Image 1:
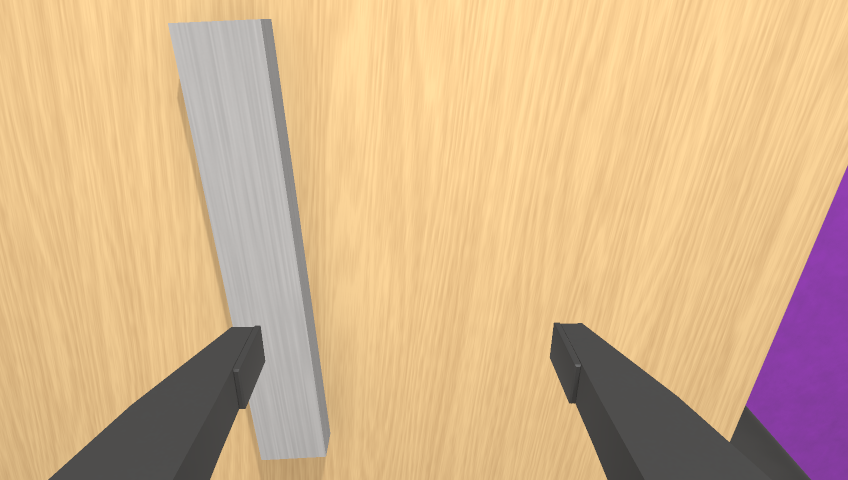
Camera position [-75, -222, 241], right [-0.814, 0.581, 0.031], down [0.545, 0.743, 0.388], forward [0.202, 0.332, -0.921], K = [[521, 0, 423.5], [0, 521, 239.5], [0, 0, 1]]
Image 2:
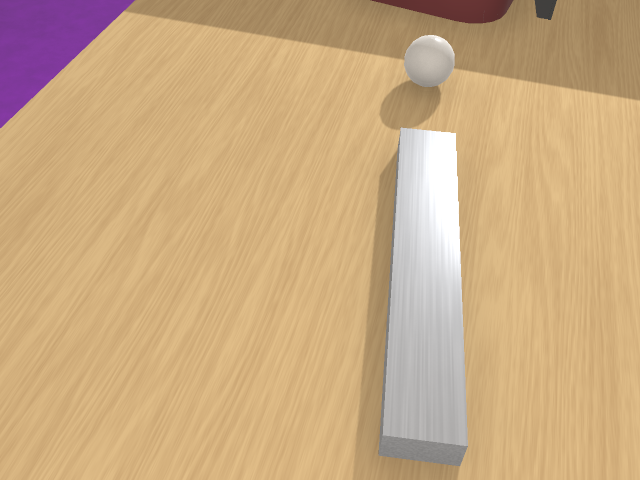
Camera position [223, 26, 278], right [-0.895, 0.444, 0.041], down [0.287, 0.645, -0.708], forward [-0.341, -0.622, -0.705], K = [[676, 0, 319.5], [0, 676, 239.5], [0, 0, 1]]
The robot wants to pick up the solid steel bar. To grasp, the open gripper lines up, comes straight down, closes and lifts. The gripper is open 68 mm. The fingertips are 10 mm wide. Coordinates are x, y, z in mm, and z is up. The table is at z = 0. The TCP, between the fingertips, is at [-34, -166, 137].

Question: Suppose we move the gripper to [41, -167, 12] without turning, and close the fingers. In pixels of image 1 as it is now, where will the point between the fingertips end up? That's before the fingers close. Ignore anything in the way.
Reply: [281, 271]

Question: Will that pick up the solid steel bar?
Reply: Yes.

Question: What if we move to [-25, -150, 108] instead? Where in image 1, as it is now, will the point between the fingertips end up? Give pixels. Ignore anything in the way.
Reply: [414, 337]

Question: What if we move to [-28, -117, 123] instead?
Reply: [490, 436]

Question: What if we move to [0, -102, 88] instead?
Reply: [433, 429]

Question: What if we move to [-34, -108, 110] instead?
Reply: [514, 416]
